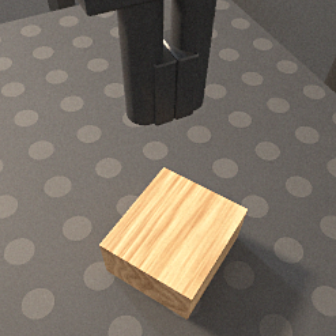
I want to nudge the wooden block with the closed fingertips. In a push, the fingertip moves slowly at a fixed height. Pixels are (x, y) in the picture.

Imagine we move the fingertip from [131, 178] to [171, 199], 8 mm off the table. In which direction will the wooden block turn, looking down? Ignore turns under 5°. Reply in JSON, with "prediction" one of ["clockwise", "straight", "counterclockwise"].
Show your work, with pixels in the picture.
In the picture, it goes mostly right.
The center of mass is at [175, 241]. Projected to the push's height, it's at [174, 247].
The push's line passes above the center of mass.
Pushing right, above the center of mass, turns it clockwise.
Answer: {"prediction": "clockwise"}
